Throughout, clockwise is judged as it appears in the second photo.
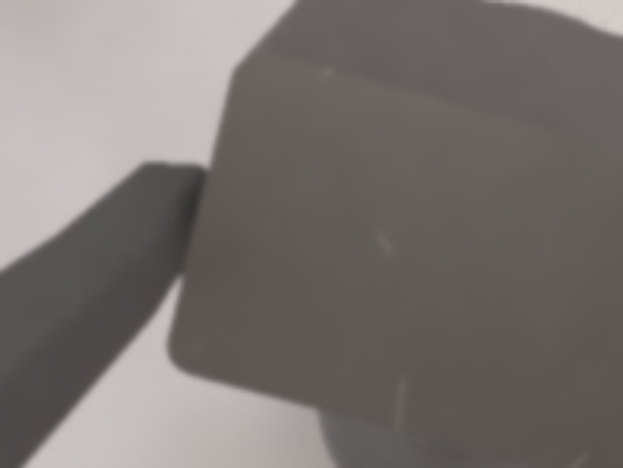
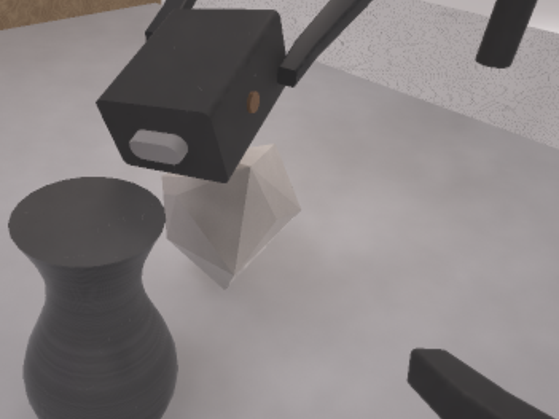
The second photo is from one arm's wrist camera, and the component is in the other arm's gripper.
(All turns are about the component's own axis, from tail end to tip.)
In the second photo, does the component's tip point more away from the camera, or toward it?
toward

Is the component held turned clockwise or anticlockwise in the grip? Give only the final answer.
anticlockwise

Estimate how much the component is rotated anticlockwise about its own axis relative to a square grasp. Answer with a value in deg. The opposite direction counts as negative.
+13
